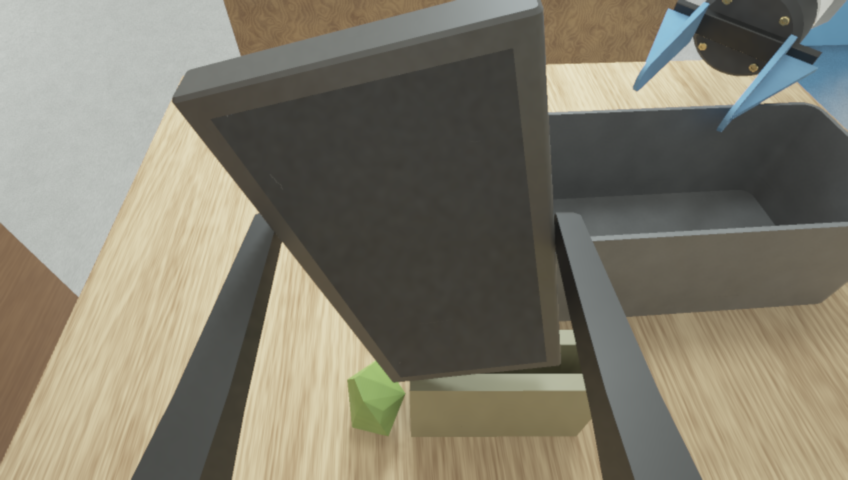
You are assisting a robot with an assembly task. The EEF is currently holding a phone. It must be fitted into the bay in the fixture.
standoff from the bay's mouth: 9.2 mm
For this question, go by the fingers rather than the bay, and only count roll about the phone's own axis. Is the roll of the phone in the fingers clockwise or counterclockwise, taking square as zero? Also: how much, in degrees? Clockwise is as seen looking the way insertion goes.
0°
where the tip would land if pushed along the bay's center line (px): (470, 372)
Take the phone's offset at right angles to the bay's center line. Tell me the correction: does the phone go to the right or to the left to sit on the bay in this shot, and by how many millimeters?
To the right, 12.6 millimeters
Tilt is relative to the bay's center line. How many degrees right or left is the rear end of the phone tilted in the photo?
14° left.
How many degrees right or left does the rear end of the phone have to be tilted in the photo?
14° right.
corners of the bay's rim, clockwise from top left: (426, 344), (587, 344), (594, 373), (426, 374)
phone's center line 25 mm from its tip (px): (460, 331)
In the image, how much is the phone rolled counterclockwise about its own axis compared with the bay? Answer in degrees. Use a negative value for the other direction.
0
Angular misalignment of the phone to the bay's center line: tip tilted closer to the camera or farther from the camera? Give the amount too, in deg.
6° farther
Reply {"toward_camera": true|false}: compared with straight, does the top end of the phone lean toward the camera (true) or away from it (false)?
{"toward_camera": true}
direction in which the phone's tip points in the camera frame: [0.24, 0.61, 0.76]
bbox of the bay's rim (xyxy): [426, 344, 594, 374]
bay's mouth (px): (508, 359)
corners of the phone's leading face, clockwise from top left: (394, 360), (555, 341), (559, 364), (393, 381)
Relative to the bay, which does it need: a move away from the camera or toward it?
away
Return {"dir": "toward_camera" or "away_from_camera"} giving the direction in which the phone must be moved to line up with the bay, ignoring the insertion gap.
{"dir": "away_from_camera"}
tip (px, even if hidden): (472, 362)
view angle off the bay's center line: 27°
